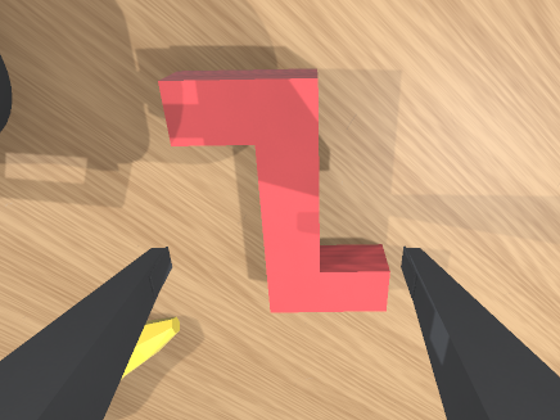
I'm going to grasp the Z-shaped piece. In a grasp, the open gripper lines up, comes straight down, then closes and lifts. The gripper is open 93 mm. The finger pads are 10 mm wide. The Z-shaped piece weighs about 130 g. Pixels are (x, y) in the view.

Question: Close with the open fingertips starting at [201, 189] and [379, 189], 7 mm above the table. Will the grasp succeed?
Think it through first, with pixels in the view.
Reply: Way in: clear.
The fingers overlap it by 18 mm from their tips.
Width at the pads: 27 mm
Once gripped, the pads press on it head-on.
Weight: about 130 g
Center of mass: [291, 202], 5 mm horizontally from the middle of where it's gripped
The pads can hold that.
Answer: Yes
